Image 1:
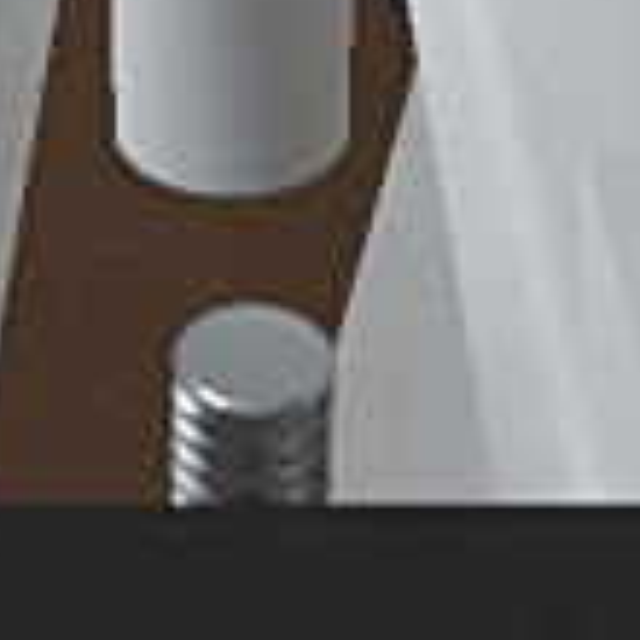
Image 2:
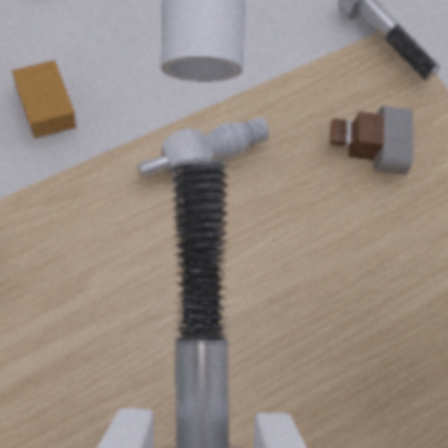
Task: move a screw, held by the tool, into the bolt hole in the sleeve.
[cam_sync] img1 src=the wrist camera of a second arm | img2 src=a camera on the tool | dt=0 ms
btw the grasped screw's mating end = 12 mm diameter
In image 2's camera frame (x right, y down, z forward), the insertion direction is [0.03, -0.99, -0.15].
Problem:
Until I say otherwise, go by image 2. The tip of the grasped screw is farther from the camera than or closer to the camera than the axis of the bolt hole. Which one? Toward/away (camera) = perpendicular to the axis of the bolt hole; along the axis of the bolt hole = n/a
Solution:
Farther
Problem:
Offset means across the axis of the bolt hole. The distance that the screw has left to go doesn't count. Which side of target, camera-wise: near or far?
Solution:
Far.
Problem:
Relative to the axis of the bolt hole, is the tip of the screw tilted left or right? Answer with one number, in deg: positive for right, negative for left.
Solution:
-2
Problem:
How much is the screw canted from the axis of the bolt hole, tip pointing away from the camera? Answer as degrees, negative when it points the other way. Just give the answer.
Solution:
2
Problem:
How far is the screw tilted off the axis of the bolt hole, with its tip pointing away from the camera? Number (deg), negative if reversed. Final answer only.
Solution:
2
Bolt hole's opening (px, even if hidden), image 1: [232, 123]
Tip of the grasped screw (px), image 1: [255, 353]
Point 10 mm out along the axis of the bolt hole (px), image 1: [232, 253]
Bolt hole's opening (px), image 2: [201, 69]
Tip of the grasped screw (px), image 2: [199, 164]
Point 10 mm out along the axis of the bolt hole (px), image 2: [200, 122]
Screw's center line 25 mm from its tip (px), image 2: [200, 286]
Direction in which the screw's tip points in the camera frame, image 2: [-0.01, -0.99, -0.11]
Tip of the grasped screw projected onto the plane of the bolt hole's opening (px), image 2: [202, 72]
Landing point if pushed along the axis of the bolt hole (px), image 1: [255, 123]
